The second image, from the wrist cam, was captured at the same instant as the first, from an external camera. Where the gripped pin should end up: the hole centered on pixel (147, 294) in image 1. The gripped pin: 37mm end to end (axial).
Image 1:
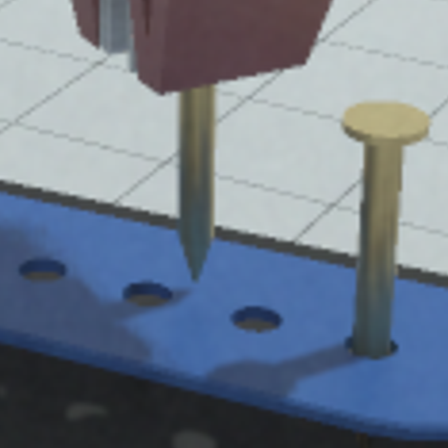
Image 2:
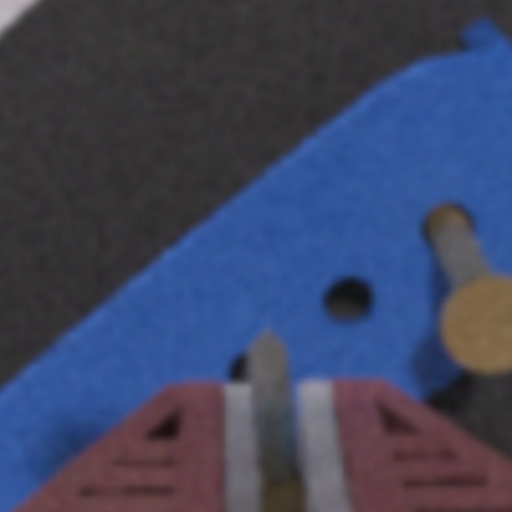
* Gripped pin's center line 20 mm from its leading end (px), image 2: [274, 428]
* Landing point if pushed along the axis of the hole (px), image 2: [266, 327]
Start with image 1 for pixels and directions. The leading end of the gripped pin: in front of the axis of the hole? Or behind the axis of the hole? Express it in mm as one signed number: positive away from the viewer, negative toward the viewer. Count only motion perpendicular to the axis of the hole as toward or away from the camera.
1.3
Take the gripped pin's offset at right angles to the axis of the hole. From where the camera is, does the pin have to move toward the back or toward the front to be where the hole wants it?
front
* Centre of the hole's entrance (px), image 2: [253, 374]
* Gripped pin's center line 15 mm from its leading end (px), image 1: [196, 148]
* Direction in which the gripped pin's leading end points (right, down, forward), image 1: [0.06, 0.90, 0.43]
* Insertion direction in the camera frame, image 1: [0.05, 0.91, 0.42]
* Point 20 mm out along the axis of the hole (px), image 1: [150, 115]
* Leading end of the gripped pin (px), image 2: [266, 331]
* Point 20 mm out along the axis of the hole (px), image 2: [259, 471]
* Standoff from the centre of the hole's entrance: 0.9 mm
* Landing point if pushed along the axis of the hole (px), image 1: [195, 289]
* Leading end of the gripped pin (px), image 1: [195, 281]
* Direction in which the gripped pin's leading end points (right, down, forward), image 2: [-0.04, -0.55, 0.83]
